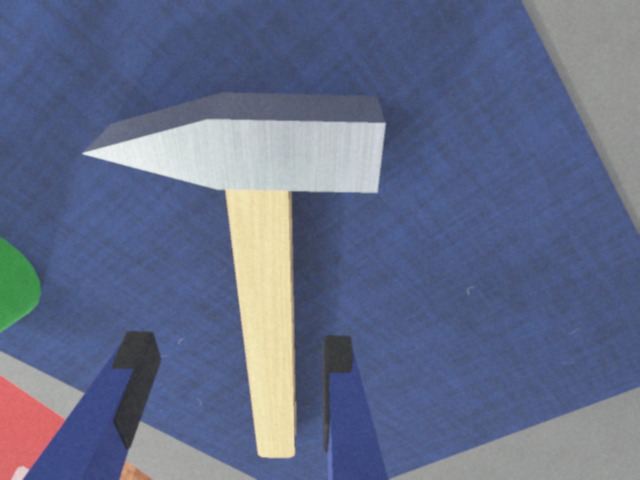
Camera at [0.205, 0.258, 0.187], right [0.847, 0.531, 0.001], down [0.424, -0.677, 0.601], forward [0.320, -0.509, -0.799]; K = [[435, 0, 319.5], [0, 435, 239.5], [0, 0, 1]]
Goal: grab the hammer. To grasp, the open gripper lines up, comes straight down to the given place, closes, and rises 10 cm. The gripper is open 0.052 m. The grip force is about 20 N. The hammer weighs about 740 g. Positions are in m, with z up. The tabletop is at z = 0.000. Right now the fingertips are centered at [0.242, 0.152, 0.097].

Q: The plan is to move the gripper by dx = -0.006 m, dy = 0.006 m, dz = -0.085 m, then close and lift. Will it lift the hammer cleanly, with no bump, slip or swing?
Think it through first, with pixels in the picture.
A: Open fingertips: [204, 187] and [317, 190]
Their height above the table: 0.013 m
Way in: clear.
The fingers overlap it by 0.010 m from their tips.
Width at the pads: 0.026 m
Once gripped, the pads press on it head-on.
Weight: about 740 g
Center of mass: [266, 173], 0.010 m horizontally from the middle of where it's gripped
The pads can hold that.
Answer: Yes

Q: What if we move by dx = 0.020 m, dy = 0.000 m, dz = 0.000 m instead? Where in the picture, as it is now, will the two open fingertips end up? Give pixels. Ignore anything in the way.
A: [217, 367] and [374, 370]

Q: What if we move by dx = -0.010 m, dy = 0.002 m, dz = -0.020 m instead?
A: [148, 287] and [300, 291]

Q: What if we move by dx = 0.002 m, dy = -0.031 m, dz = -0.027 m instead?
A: [157, 337] and [286, 340]

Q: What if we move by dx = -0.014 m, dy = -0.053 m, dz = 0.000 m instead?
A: [71, 413] and [213, 415]

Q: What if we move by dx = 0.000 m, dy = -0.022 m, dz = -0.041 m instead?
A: [169, 297] and [294, 299]

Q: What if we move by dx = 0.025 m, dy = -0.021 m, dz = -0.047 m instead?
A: [227, 308] and [344, 311]
